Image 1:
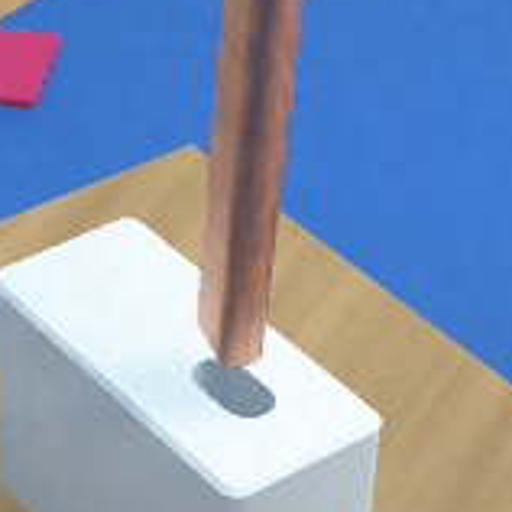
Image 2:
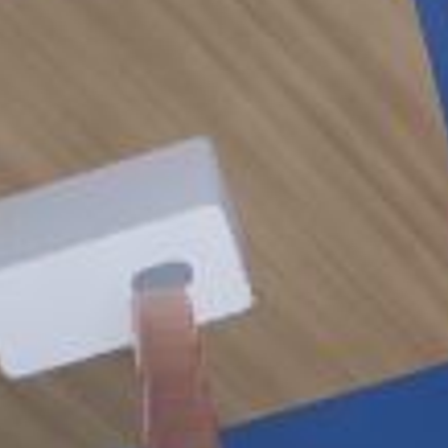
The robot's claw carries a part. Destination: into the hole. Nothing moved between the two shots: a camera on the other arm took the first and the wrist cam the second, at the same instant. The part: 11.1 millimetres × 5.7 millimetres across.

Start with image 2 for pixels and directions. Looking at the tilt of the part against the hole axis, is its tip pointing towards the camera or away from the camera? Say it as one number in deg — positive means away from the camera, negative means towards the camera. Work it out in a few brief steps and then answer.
If it were straight, the part would be seen about 29° from end-on
It's seen about 29° from end-on
Its rear end leans 29 - 29 = 0°
Answer: 0

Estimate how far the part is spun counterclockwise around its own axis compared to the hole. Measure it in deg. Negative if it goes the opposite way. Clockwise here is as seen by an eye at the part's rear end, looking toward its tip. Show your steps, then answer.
Across its tip, its midline runs from [132, 303] to [188, 300]
Matched to the hole, that would run from [134, 310] to [186, 293]
So it's rolled about 17° clockwise
Answer: -17

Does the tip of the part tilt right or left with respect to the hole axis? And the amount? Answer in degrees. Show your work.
Tip at [160, 302]
30 mm back along its center line: [174, 391]
If it were straight, that would be at [165, 394]
The difference has a component of 8.9 px right
At about 6.29 px/mm, that's 8.9 / 6.29 = 1.4 mm
Its rear end leans asin(1.4 / 30) = 3° that way, so its tip points left
Answer: 3 deg left

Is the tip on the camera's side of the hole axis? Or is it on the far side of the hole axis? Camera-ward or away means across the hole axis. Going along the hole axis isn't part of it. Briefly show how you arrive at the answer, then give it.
Image 2: tip at [160, 302], hole at [162, 279]
Image 1: tip at [229, 338], hole at [233, 387]
Let g be the gap along the axis, d the offset away from image 2's camera, and s the offset to the right in image 2
s ≈ -0.5 mm
In image 2 it looks 4.0 mm out along the axis: 0.48 g + 0.88 d = 4.0
In image 1 it looks 5.6 mm out along the axis: 0.77 g - 0.27 d - 0.58 s = 5.6
Solving: g = 7.1 mm, d = 0.7 mm
Answer: far side
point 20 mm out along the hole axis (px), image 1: [241, 248]
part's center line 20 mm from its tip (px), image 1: [242, 199]
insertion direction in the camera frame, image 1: [-0.01, 0.78, 0.63]
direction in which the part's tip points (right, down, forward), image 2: [-0.10, -0.45, 0.89]
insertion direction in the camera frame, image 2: [-0.05, -0.47, 0.88]
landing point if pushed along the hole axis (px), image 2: [159, 283]
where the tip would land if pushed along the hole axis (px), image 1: [226, 385]
